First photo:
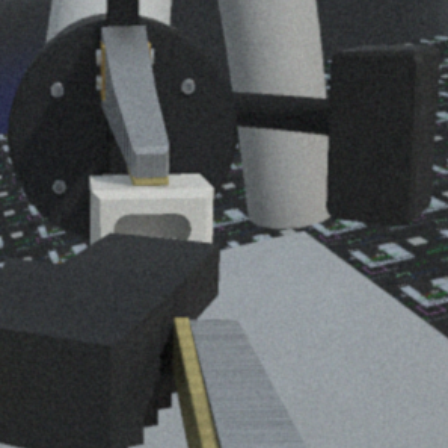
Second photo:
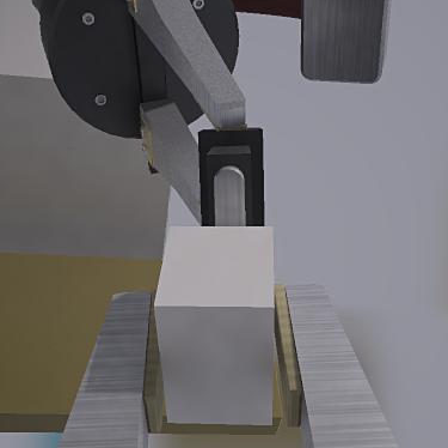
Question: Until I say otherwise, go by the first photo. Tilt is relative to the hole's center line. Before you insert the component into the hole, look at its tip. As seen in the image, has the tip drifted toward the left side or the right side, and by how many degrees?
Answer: The right side, 24 degrees
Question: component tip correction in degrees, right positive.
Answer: -24
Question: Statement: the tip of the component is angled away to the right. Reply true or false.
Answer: true
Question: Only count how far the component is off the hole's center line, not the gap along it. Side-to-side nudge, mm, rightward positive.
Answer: -2.1 mm
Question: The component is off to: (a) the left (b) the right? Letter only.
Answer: b
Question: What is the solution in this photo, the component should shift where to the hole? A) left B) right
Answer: A
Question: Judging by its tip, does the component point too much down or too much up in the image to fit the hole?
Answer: up
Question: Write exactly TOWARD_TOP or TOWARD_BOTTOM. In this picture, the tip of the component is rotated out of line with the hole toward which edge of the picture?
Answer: TOWARD_TOP
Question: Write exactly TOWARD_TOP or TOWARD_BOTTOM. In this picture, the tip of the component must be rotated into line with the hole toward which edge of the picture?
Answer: TOWARD_BOTTOM
